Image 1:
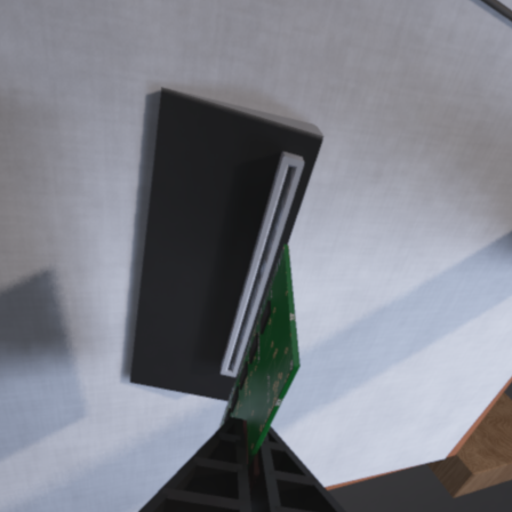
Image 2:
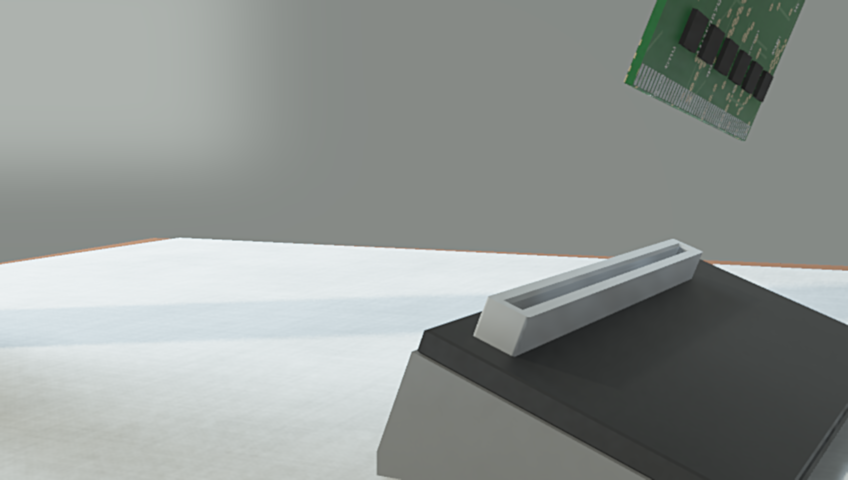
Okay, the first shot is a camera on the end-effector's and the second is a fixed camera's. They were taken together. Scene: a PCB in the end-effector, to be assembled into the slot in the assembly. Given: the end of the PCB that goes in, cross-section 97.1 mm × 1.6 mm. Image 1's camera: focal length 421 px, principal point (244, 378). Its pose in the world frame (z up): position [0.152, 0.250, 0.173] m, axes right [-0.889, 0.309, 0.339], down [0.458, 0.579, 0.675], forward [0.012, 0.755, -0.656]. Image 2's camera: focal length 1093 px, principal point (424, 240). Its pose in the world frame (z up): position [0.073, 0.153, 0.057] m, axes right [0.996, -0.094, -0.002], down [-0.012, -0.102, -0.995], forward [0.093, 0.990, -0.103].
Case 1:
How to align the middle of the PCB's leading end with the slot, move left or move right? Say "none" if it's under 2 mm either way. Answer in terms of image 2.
Left

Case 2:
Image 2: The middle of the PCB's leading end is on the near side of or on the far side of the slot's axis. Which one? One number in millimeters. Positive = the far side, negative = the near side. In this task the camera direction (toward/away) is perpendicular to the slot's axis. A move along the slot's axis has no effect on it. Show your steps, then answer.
Image 2: leading end at (695, 118), slot at (616, 269)
Image 1: leading end at (246, 354), slot at (255, 286)
Let g be the gap along the axis, d the offset away from image 2's camera, and s the offset to the right in image 2
s ≈ 3.5 mm
In image 2 it looks 34.3 mm out along the axis: 0.97 g + 0.24 d = 34.3
In image 1 it looks 25.7 mm out along the axis: 0.47 g + 0.88 d - 0.03 s = 25.7
Solving: g = 32.4 mm, d = 12.0 mm
So: 12.0

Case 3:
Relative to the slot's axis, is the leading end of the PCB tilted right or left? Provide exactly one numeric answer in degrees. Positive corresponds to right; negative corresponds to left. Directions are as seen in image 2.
-1

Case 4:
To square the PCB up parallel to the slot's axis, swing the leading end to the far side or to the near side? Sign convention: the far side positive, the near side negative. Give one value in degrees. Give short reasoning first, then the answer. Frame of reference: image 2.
If it were straight, the PCB would be seen about 85° from end-on
It's seen about 91° from end-on
Its back end leans 91 - 85 = 6° to the far side, so its leading end points to the near side
So: 6

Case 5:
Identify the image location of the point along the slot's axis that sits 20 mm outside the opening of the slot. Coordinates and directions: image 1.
(255, 311)

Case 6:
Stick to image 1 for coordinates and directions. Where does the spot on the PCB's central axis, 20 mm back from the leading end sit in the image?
(245, 392)

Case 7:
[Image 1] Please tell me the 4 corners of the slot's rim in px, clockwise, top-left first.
(286, 171), (293, 173), (232, 369), (227, 368)

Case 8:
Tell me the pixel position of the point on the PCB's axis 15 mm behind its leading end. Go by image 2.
(725, 47)

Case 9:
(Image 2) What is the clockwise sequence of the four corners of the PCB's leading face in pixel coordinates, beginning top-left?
(627, 85), (636, 88), (742, 141), (736, 138)

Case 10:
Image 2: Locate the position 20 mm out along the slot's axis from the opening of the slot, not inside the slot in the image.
(653, 177)

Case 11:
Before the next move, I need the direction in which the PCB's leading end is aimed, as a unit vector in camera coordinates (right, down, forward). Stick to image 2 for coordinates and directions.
[-0.35, 0.92, 0.16]

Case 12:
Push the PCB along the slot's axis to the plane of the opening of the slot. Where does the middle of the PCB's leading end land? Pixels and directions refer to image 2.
(637, 263)

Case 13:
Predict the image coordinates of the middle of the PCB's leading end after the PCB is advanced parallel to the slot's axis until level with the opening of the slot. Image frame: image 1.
(247, 310)

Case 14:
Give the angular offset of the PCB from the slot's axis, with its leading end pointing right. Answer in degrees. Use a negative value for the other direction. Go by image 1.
1
